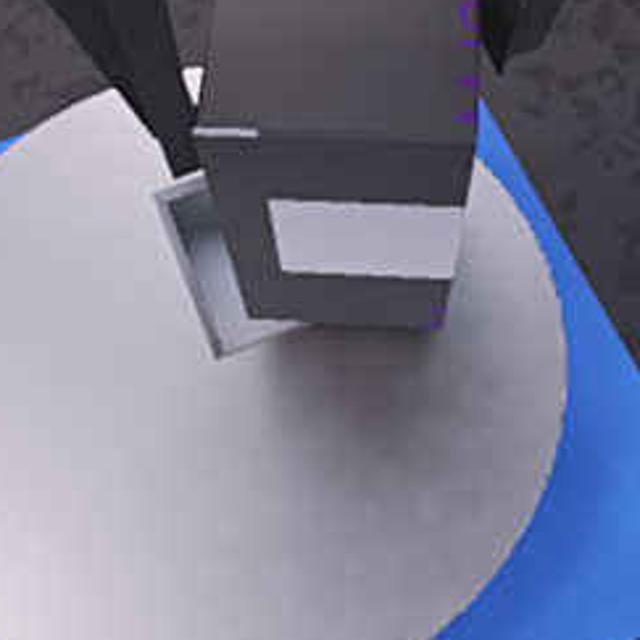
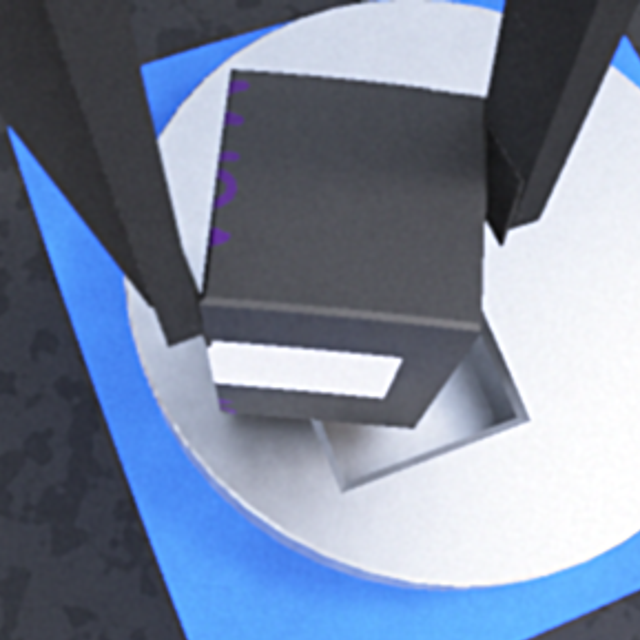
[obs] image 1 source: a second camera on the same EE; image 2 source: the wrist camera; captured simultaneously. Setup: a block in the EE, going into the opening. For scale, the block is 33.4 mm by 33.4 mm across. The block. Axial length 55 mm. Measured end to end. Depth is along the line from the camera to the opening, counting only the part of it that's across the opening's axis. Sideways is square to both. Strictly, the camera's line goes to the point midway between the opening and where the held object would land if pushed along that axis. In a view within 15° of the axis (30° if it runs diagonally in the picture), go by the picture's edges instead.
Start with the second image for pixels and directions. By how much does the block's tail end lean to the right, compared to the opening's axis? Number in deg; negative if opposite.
-0.8

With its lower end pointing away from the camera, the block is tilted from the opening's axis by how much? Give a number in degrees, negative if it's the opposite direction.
+0.7

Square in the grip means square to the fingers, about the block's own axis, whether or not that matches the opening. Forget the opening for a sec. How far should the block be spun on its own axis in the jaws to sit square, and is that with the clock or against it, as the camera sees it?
26.2 degrees against the clock

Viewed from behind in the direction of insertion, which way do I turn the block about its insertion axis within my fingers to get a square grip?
Anticlockwise

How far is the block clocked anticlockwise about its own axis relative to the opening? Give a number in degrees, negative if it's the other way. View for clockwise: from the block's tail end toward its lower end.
-26.2

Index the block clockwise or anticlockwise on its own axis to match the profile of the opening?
anticlockwise

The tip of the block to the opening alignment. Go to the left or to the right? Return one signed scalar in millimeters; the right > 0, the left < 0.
+14

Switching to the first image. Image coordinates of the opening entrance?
(277, 237)

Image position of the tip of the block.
(351, 240)

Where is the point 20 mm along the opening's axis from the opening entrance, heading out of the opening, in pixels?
(264, 178)

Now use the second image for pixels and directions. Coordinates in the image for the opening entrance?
(398, 360)

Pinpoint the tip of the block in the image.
(325, 329)

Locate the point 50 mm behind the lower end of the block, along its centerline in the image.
(348, 204)

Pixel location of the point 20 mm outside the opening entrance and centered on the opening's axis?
(417, 324)

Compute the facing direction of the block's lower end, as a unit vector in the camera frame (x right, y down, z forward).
[-0.04, 0.11, 0.99]

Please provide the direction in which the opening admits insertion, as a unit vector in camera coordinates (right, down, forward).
[-0.06, 0.12, 0.99]

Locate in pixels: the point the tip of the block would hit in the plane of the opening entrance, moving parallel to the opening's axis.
(322, 338)

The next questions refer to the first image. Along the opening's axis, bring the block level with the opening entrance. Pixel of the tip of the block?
(351, 253)

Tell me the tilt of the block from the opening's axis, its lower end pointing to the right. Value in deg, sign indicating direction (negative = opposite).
-1.1

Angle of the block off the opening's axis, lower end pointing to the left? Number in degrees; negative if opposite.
+1.1
